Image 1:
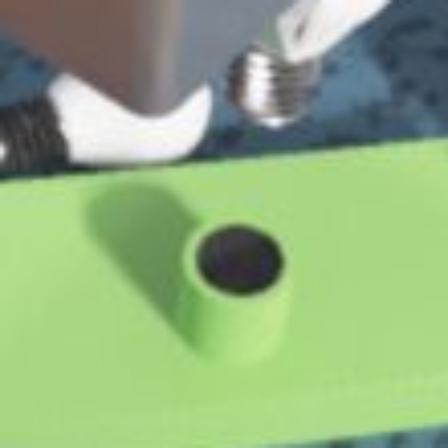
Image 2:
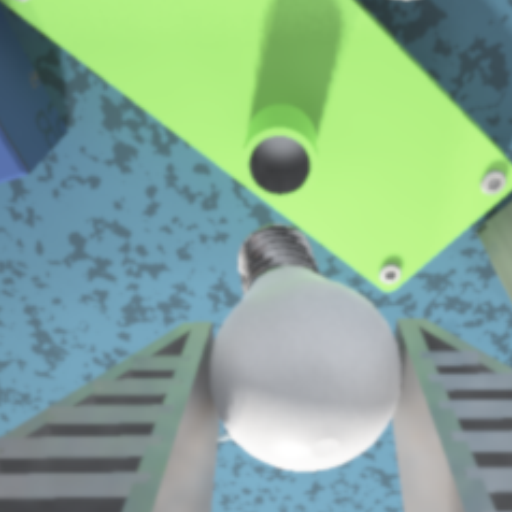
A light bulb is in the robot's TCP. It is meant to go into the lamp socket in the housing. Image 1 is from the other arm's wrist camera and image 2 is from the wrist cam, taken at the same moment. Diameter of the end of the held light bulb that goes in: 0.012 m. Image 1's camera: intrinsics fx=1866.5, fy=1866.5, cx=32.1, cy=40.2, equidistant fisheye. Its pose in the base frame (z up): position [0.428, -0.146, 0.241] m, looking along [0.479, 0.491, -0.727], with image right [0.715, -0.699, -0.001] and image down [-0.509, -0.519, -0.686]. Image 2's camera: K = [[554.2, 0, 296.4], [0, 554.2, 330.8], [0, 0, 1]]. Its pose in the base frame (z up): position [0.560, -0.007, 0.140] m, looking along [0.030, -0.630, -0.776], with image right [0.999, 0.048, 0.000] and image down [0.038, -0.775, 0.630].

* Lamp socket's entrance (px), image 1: (239,260)
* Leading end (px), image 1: (262,95)
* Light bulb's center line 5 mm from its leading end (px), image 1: (271,66)
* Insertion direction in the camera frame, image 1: [0.00, 0.69, 0.73]
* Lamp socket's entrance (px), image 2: (279,166)
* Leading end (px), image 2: (274,254)
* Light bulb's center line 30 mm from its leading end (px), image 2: (310,394)
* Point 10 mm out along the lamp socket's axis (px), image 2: (278,186)
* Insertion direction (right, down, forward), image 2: [0.00, -0.63, 0.78]
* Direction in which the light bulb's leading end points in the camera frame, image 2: [-0.17, -0.66, 0.73]
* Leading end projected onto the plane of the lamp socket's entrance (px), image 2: (279,166)
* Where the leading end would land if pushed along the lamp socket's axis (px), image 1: (239,260)
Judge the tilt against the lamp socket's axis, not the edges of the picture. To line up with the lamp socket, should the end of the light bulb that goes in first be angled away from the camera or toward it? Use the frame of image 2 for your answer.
away
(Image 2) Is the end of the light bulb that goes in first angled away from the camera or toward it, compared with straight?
toward
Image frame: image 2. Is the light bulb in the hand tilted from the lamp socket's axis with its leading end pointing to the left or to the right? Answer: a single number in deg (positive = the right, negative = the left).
-10
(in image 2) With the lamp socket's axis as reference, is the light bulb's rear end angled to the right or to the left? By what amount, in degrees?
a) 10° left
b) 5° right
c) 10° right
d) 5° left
c
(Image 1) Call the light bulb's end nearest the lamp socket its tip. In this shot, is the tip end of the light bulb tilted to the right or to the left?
It's tilted to the left.
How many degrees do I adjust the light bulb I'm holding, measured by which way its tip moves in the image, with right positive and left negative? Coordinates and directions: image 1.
8°
